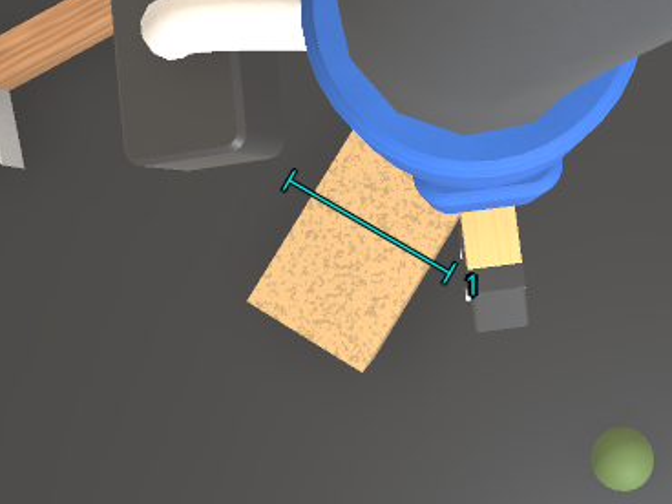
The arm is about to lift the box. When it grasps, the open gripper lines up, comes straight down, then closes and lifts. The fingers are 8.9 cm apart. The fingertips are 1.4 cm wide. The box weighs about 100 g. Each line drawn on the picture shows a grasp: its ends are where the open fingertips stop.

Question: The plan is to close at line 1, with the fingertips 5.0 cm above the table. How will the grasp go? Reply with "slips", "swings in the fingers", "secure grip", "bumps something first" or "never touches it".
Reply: secure grip
